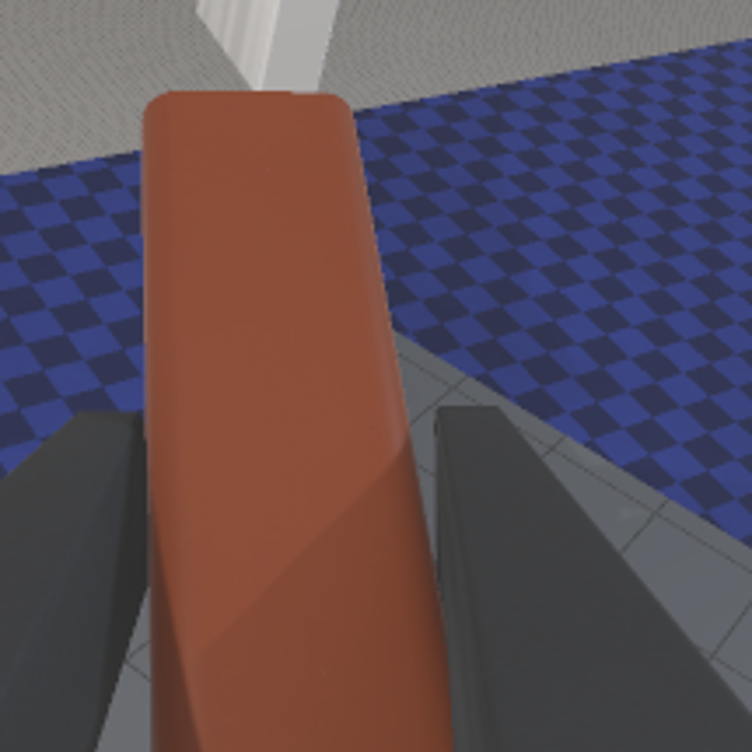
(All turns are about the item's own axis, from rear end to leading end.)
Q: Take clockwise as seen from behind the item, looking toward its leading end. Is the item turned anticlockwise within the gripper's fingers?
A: No
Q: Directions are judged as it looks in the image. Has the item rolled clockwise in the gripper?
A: Yes
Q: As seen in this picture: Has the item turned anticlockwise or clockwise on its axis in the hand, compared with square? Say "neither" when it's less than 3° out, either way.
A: Clockwise
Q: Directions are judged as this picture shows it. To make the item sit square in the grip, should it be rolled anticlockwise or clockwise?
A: Anticlockwise
